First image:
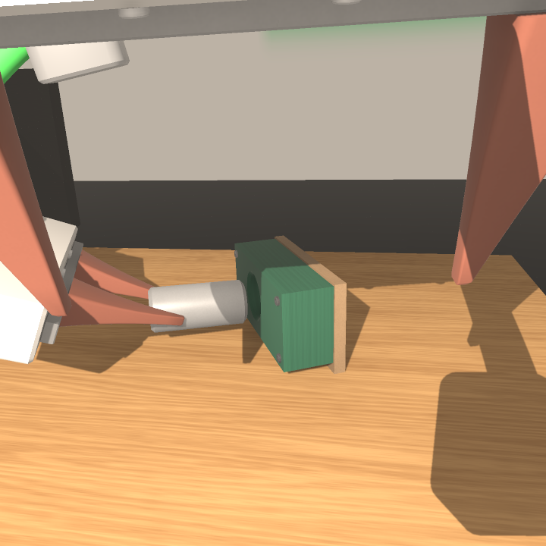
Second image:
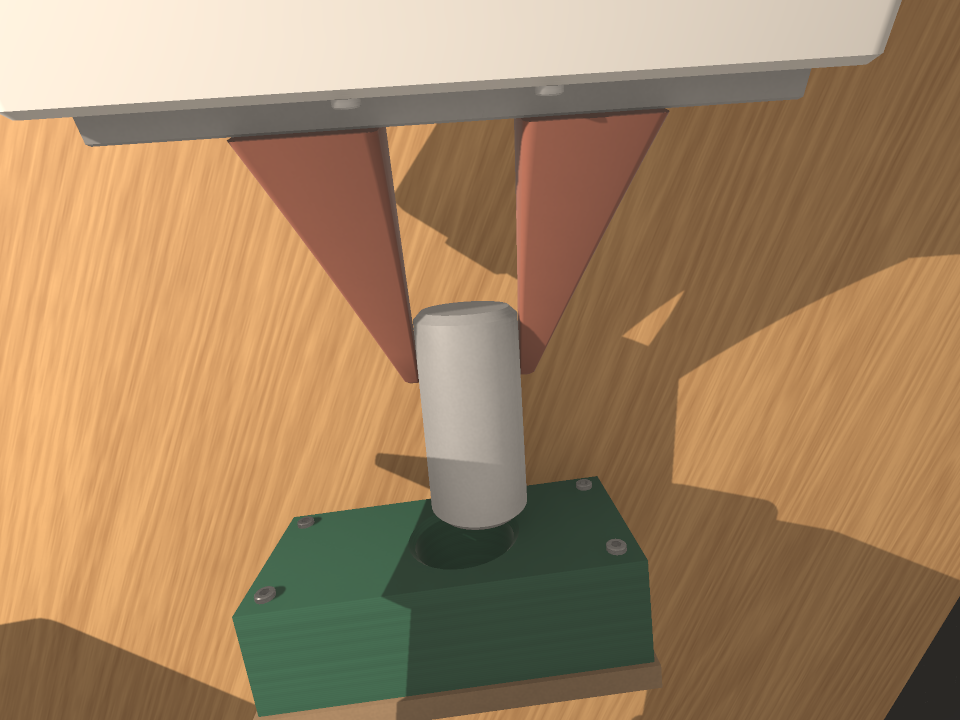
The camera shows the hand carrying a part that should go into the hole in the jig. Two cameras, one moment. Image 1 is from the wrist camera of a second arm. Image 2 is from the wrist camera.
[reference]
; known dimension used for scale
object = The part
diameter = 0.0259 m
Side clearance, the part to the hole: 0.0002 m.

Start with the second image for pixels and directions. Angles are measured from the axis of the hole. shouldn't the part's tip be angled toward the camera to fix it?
yes
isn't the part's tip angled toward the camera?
no
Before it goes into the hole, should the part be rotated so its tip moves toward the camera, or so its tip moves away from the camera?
It should be rotated so its tip moves toward the camera.
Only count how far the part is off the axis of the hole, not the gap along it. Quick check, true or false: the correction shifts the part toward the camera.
True
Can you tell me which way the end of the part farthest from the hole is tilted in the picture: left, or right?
Right
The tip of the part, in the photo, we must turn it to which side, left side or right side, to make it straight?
right
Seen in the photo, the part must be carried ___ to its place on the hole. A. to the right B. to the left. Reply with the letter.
B
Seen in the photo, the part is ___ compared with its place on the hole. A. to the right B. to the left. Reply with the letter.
A
